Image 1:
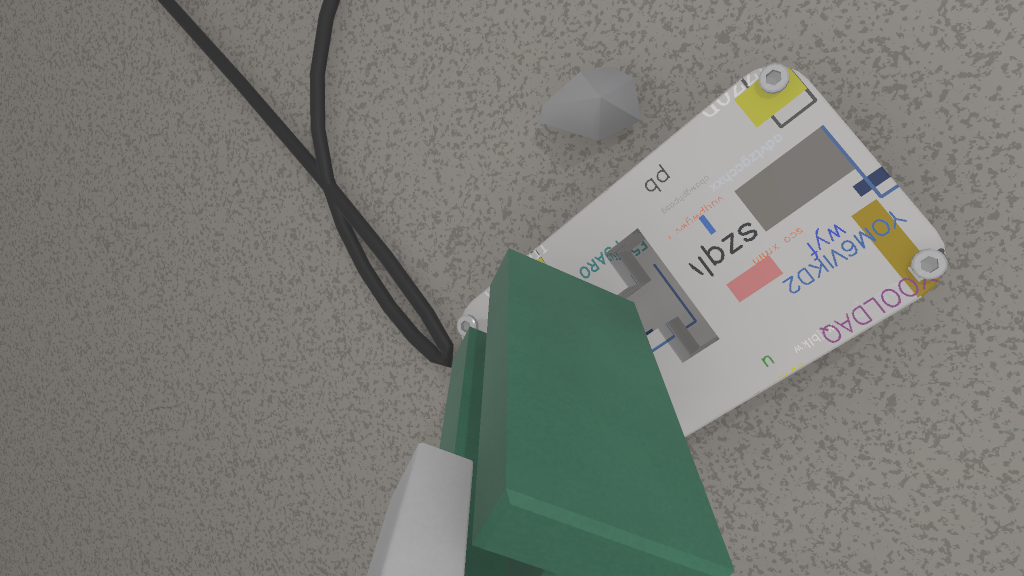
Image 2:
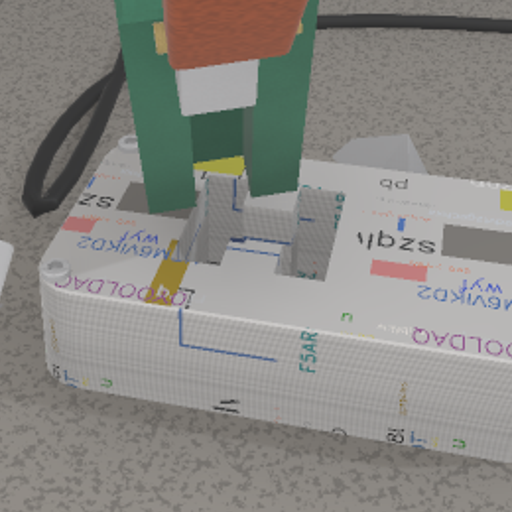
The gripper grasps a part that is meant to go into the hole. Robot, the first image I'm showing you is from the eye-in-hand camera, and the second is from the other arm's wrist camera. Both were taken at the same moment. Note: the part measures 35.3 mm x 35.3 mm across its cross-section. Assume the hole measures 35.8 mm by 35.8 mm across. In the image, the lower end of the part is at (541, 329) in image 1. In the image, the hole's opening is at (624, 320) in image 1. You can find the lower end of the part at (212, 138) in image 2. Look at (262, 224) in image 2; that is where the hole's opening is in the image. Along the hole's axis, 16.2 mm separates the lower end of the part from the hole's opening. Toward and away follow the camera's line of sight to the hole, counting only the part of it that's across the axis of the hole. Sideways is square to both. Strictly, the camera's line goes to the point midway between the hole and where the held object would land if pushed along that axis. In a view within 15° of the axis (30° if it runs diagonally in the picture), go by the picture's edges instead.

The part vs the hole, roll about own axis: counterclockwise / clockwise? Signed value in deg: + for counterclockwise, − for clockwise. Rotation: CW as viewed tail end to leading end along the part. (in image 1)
23
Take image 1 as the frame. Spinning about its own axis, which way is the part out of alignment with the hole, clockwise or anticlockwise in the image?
It's out anticlockwise.
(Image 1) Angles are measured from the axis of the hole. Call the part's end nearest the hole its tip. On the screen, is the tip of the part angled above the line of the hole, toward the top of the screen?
Yes
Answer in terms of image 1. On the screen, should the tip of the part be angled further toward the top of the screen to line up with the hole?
No
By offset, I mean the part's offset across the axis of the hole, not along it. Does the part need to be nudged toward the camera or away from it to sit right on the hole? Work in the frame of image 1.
Toward it
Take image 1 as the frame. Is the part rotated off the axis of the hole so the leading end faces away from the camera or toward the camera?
Away
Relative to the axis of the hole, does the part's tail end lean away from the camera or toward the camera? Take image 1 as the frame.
Toward
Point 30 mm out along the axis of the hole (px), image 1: (588, 337)
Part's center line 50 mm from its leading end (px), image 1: (552, 455)
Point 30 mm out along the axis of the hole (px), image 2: (264, 115)
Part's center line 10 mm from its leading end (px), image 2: (211, 119)
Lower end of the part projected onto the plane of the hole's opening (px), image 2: (212, 193)
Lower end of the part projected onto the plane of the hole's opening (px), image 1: (564, 321)
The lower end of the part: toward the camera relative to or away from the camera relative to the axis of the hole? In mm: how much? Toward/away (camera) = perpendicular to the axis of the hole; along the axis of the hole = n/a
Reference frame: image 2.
Away, 13 mm
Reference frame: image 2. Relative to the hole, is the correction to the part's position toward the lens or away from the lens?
Toward the lens
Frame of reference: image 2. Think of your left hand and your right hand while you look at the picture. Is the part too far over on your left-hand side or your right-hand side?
It's too far over on the left-hand side.
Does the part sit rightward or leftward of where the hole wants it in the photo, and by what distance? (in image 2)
Leftward, 12 mm
